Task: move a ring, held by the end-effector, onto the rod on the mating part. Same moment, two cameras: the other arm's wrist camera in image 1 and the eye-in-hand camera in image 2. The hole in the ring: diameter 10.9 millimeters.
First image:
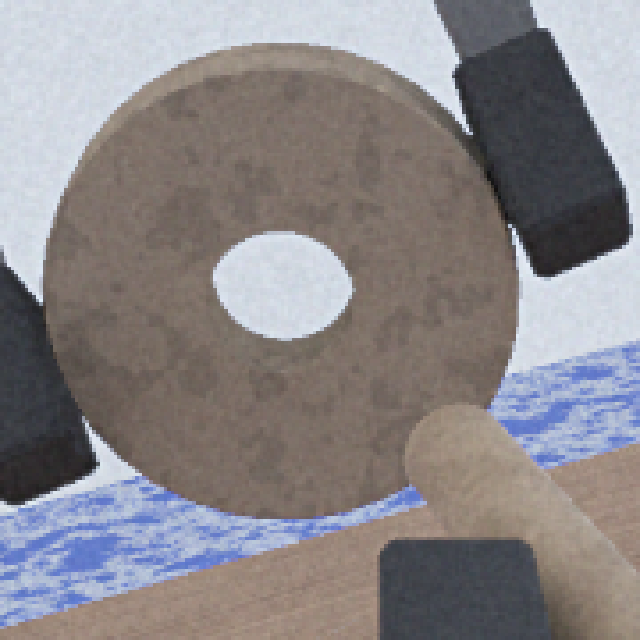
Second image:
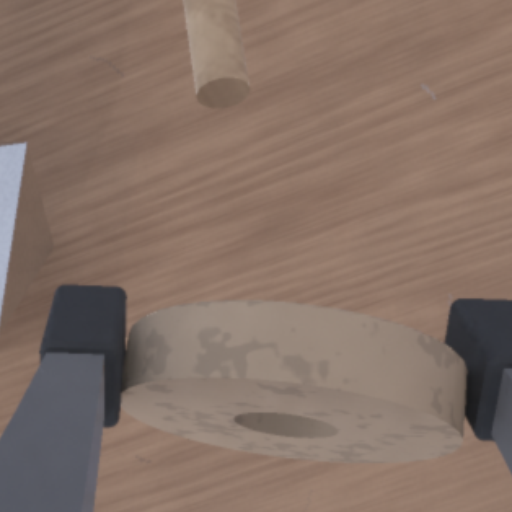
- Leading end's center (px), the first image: [280, 303]
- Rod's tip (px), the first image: [455, 454]
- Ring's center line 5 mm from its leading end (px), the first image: [283, 282]
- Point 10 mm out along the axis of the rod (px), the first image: [410, 400]
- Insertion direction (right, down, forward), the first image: [0.25, 0.37, -0.89]
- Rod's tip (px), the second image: [223, 93]
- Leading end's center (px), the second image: [293, 356]
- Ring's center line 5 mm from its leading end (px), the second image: [288, 402]
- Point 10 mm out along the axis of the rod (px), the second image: [234, 166]
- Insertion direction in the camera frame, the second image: [-0.10, -0.92, 0.38]
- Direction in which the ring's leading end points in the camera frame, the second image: [0.15, -0.94, 0.31]
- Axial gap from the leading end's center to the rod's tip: 34.1 mm
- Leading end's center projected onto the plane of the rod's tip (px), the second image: [249, 87]
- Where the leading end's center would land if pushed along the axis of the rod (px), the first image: [405, 465]
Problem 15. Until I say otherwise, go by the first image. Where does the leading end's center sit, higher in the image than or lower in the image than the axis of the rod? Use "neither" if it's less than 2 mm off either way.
neither
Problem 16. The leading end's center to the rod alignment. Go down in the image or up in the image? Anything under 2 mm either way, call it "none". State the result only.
none
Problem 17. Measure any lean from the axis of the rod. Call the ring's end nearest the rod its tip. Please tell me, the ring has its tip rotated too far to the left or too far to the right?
Too far to the left.
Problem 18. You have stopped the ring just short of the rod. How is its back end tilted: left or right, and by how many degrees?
Right, 14.6°
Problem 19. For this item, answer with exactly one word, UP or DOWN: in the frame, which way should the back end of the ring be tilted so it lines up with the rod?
DOWN
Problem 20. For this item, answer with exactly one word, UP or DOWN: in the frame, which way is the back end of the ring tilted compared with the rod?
UP
